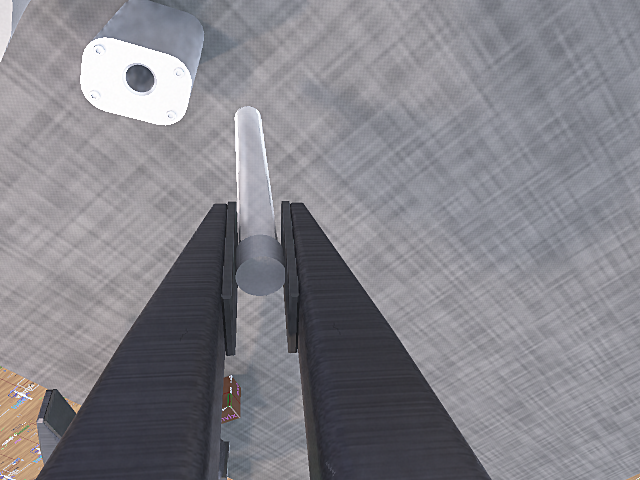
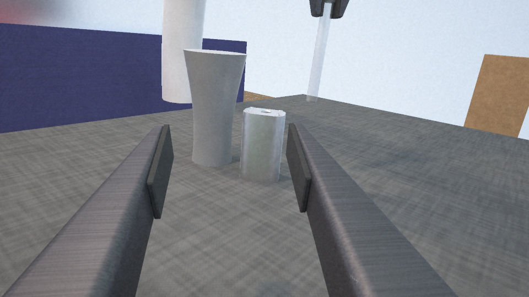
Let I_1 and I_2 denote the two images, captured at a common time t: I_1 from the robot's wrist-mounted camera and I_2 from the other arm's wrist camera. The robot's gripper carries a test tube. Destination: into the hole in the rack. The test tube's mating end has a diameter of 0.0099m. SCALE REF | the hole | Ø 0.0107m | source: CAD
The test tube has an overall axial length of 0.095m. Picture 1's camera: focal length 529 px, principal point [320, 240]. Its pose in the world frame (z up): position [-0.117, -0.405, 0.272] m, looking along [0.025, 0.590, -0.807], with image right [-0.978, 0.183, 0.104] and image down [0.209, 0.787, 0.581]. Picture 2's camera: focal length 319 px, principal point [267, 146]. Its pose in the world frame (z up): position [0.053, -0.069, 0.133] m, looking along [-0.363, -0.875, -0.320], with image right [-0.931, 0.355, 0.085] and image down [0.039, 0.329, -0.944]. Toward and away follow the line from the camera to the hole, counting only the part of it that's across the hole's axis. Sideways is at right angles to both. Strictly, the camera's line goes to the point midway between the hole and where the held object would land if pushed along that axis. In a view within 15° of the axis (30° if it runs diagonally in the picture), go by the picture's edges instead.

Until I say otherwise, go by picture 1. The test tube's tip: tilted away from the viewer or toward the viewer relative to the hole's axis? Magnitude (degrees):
Away, 0.9°
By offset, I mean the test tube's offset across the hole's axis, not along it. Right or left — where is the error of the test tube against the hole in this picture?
Right
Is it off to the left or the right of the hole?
right
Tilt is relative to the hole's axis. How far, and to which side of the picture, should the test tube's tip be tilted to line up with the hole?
2.0° to the right
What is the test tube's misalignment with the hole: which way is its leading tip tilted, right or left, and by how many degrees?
Left, 2.0 degrees
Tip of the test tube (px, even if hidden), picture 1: [247, 117]
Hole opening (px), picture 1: [139, 79]
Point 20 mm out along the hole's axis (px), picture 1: [129, 99]
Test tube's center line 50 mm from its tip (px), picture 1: [253, 182]
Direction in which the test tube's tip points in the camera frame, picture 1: [-0.14, -0.58, 0.81]
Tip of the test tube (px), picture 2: [311, 101]
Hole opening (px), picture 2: [265, 111]
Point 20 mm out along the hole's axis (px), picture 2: [267, 90]
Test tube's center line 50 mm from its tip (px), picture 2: [320, 46]
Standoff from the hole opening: 13.8 mm
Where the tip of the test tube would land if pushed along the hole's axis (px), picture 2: [309, 116]
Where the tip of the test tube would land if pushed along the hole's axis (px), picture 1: [248, 104]
